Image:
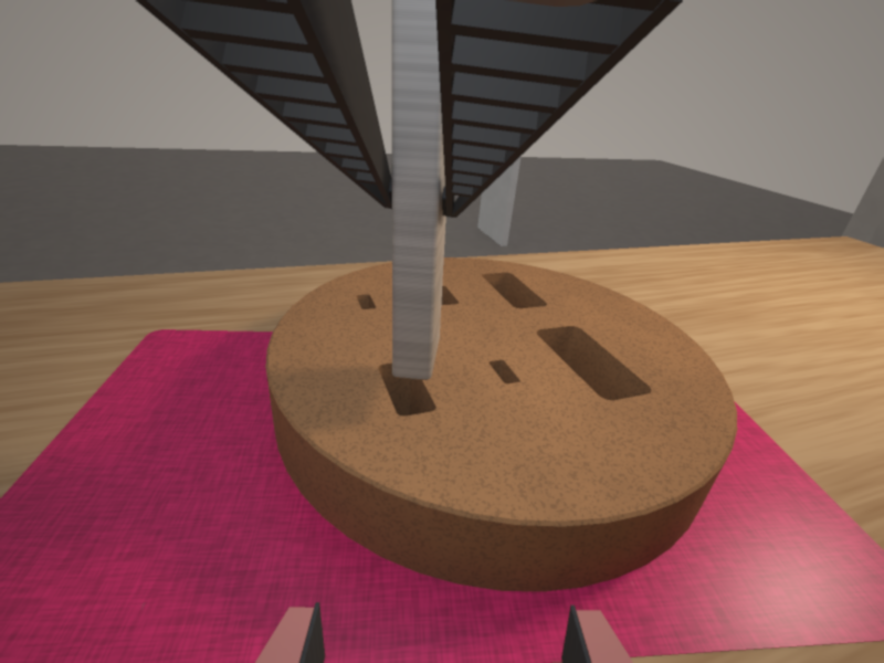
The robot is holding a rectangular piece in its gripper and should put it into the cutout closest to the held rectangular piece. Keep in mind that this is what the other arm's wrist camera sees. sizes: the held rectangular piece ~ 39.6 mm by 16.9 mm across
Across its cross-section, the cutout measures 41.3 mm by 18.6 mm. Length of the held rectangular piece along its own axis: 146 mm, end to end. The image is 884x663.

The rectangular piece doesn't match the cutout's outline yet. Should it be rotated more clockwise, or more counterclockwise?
It should be rotated more counterclockwise.

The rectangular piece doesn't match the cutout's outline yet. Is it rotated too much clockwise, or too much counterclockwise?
It's rotated too much clockwise.

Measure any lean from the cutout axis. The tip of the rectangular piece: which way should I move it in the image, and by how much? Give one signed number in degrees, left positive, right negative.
1.7°

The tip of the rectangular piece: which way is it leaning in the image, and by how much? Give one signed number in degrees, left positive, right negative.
-1.7°

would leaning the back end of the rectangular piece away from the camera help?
no

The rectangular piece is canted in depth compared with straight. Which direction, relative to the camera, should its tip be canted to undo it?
Away from the camera

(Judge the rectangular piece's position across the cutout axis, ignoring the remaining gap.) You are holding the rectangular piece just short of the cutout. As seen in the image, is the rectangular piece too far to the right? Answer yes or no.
Yes

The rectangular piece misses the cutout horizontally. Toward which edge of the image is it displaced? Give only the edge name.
right

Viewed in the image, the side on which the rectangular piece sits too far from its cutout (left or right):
Right
